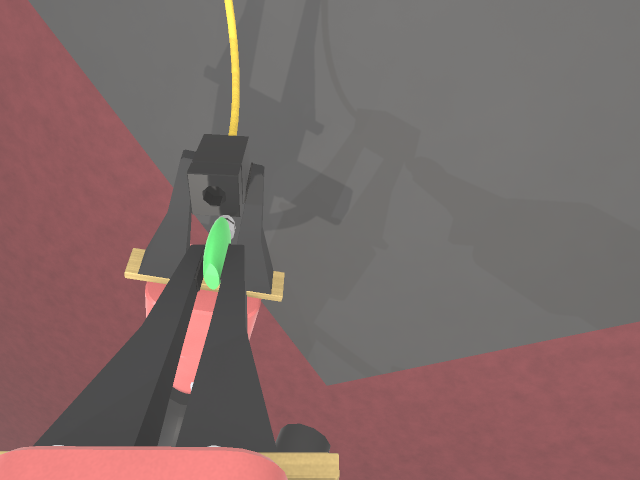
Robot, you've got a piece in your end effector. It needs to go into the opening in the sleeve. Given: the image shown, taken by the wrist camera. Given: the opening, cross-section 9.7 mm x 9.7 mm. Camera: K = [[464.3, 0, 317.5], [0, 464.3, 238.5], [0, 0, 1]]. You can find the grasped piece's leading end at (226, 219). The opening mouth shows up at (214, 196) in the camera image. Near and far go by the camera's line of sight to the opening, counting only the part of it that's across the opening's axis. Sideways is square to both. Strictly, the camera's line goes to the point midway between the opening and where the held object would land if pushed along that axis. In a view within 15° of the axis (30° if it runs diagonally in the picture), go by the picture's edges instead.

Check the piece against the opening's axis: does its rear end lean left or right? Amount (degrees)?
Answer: 0°
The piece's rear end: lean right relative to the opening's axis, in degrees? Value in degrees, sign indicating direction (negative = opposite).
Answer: 0
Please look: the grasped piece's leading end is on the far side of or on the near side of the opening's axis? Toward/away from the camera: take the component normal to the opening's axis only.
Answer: Far side
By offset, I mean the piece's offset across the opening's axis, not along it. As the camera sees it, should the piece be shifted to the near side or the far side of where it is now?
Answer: the near side
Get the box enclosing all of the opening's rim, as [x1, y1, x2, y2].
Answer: [202, 186, 226, 205]
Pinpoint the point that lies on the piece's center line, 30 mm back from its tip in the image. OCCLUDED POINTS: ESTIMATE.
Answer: (214, 265)
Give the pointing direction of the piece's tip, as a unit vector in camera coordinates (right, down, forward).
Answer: [0.00, -0.62, 0.79]
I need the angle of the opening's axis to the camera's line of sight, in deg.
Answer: 35°
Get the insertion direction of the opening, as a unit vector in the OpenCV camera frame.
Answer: [0.00, -0.62, 0.79]
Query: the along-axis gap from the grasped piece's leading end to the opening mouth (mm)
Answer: 2 mm
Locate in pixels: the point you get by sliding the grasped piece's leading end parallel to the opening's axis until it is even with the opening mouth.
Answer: (227, 216)
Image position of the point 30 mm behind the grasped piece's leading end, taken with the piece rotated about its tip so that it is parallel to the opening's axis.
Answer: (214, 265)
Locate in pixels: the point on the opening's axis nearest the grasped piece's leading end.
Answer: (213, 199)
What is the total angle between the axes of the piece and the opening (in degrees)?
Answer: 0°
